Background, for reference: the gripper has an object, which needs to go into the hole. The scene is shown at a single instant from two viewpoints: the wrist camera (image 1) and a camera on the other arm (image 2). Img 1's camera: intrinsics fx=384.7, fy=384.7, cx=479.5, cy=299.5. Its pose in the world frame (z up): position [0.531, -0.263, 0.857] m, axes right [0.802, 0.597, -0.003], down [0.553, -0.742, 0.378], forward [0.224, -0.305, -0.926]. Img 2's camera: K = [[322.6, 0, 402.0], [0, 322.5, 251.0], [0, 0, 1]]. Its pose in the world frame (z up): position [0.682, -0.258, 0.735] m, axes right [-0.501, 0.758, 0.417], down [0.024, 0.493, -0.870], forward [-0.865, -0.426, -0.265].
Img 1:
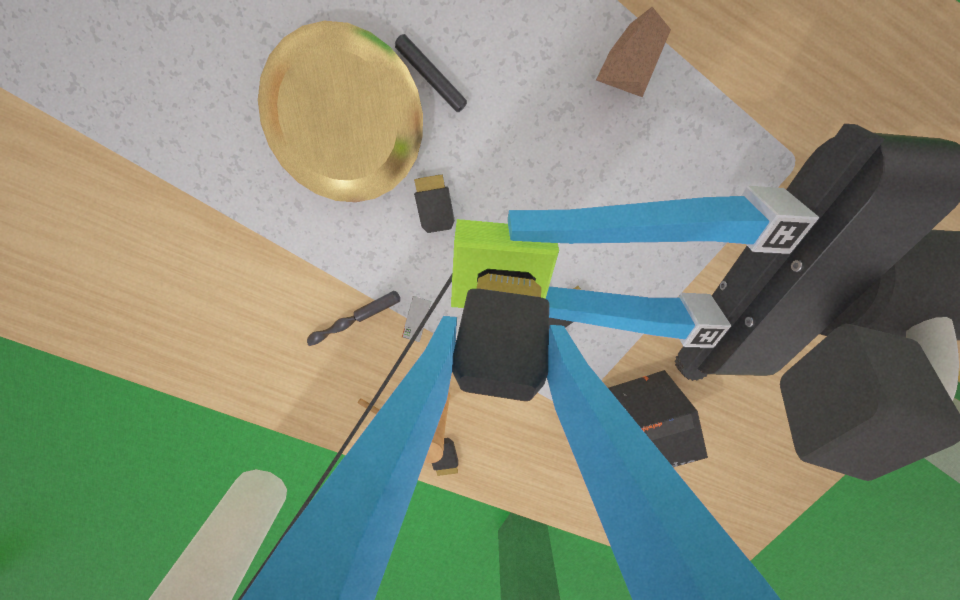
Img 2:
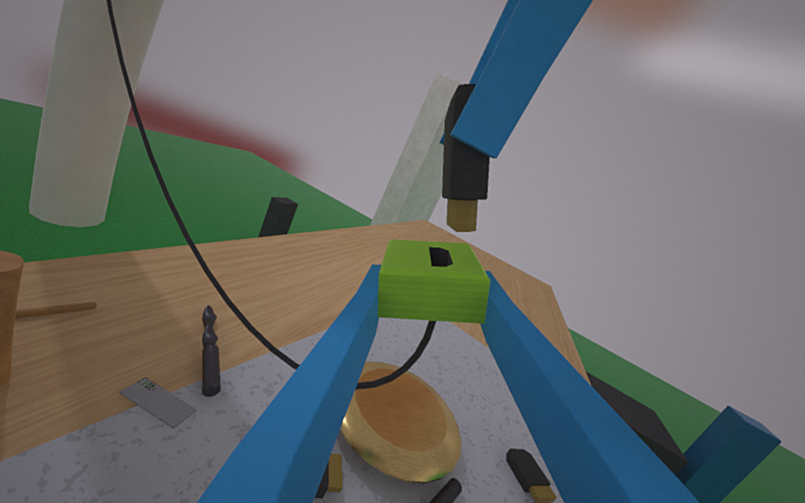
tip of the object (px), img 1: [509, 283]
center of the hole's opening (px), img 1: [506, 277]
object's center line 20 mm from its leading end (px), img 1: [504, 323]
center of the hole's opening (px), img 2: [440, 256]
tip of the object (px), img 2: [460, 228]
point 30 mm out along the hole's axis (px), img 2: [447, 174]
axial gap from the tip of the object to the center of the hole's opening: 11.1 mm
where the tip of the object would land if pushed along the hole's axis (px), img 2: [457, 257]
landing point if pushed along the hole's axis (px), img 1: [508, 265]

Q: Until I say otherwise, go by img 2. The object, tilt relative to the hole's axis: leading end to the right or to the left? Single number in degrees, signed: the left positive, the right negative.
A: -3

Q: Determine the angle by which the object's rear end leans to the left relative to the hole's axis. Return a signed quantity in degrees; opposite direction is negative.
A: 3

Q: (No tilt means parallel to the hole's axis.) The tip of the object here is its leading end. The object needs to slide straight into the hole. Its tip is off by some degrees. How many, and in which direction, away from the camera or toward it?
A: 6 degrees, toward the camera.
